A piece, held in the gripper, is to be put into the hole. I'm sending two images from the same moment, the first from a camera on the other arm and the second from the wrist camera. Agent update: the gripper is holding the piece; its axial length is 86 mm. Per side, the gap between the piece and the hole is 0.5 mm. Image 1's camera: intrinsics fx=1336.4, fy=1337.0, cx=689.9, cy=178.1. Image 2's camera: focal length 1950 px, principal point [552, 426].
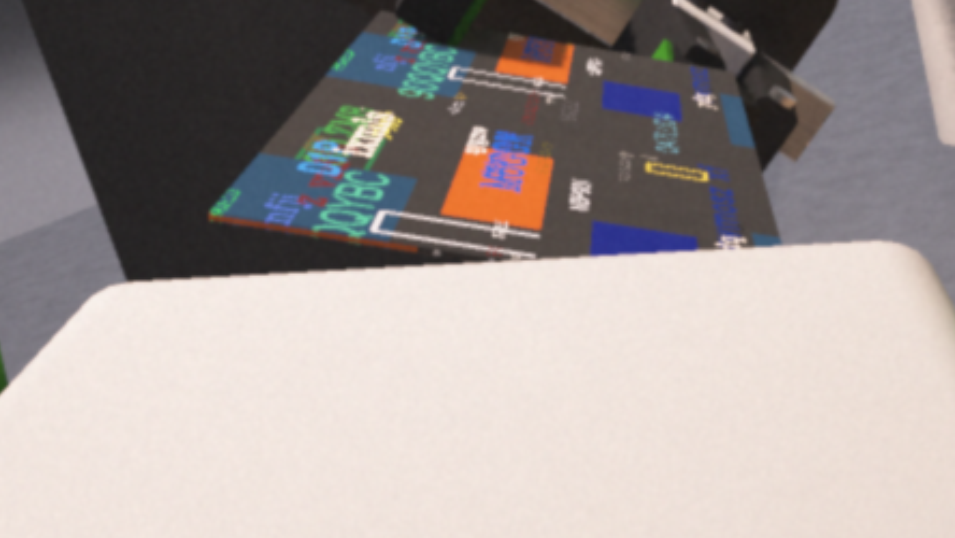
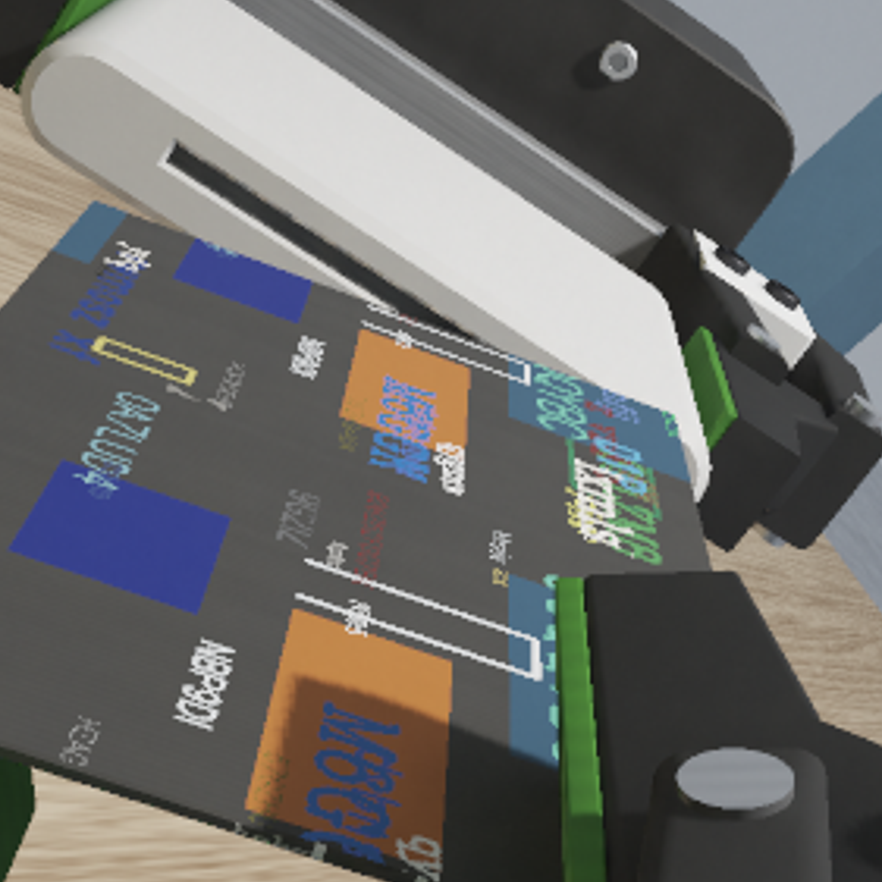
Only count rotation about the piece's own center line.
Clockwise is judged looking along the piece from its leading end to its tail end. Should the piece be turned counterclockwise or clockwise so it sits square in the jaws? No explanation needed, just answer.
Clockwise

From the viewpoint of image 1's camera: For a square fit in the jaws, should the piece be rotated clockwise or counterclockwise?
Clockwise

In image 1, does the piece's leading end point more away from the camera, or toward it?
Toward
